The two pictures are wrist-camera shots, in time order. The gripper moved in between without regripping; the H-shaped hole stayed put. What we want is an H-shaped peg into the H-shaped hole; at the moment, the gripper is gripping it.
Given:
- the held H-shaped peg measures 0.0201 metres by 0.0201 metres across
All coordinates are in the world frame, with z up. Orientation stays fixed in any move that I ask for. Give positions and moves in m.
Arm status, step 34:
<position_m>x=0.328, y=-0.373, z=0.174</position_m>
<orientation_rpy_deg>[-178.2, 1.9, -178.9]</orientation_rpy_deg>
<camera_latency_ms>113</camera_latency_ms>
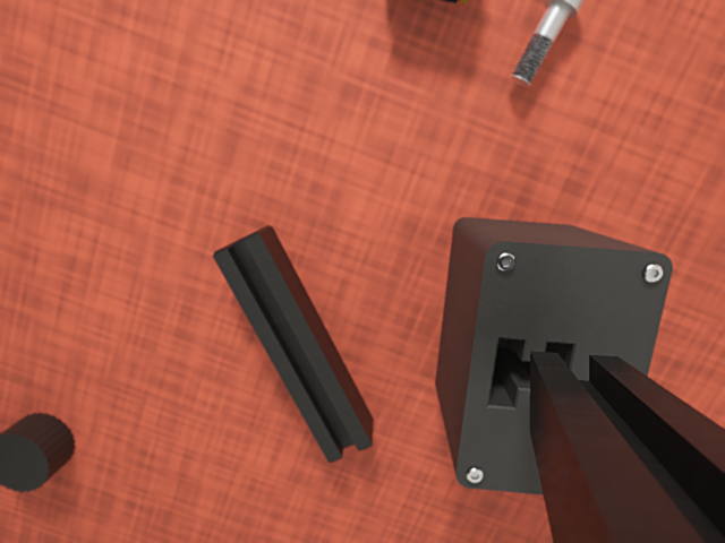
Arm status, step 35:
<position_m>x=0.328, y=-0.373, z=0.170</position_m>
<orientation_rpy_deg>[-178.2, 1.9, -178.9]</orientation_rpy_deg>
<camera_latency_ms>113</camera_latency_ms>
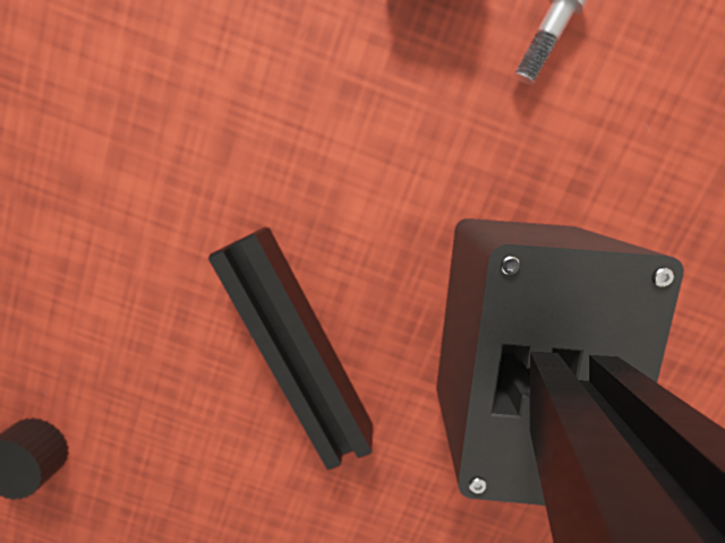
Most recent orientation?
[-178.2, 1.9, -178.9]
